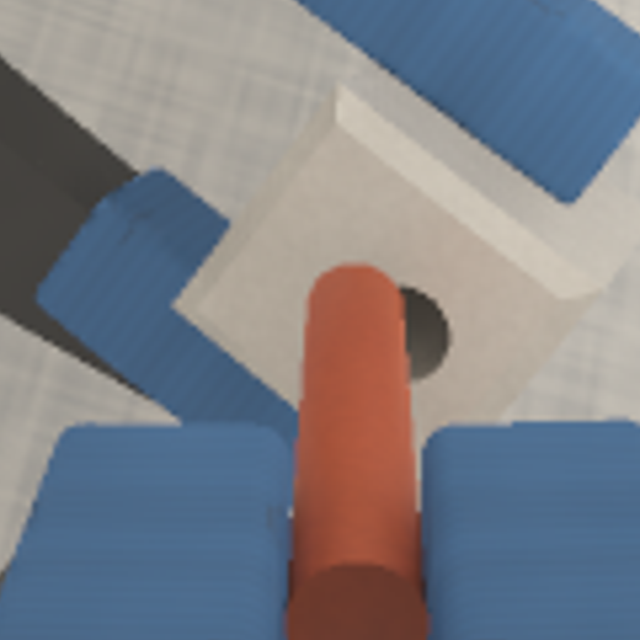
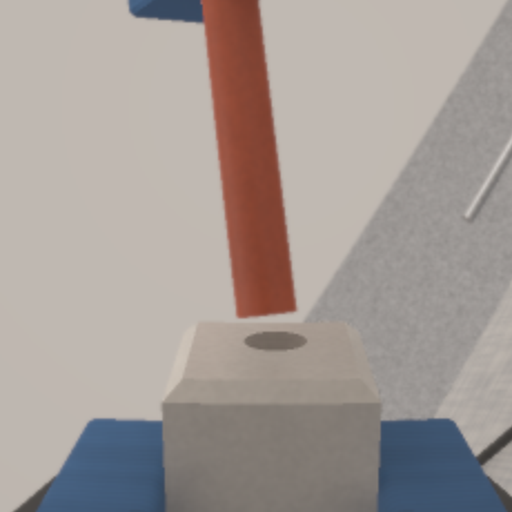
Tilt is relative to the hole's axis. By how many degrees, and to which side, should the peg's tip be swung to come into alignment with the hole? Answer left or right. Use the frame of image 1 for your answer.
16 degrees, right
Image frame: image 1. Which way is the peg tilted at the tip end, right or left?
Left
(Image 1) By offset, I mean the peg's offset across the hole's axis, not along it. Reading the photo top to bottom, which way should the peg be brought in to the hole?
Toward the bottom
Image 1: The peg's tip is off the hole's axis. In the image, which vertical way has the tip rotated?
Up
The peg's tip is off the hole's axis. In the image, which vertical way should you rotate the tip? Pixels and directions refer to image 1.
Down
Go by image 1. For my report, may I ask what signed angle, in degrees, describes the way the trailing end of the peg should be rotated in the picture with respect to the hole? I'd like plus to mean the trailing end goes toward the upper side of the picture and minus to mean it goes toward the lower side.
+3°
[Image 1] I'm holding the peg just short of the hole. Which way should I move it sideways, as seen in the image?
Right.
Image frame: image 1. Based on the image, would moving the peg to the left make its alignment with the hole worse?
Yes
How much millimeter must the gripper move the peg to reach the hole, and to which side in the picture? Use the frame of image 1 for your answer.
1.9 mm to the right
